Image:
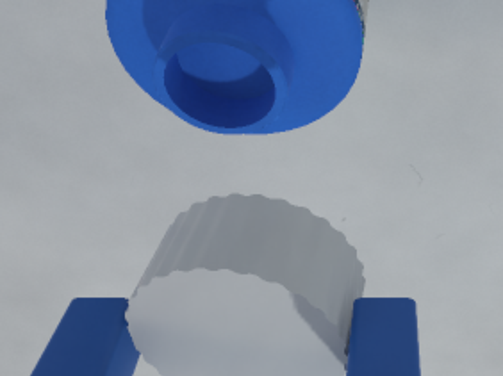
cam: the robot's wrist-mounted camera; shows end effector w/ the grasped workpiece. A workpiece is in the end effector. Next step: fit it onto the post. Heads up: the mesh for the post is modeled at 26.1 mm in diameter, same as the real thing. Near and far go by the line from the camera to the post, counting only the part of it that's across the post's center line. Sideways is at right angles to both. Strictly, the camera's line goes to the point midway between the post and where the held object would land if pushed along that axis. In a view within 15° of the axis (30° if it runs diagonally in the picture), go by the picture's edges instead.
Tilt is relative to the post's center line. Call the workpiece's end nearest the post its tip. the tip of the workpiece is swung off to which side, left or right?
right
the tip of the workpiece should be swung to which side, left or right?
left
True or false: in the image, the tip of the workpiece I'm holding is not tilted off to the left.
True
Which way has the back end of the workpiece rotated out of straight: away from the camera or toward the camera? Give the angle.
Toward the camera, 3°
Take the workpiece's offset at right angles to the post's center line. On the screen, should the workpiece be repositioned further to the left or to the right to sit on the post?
It should be repositioned further to the left.
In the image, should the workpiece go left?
Yes
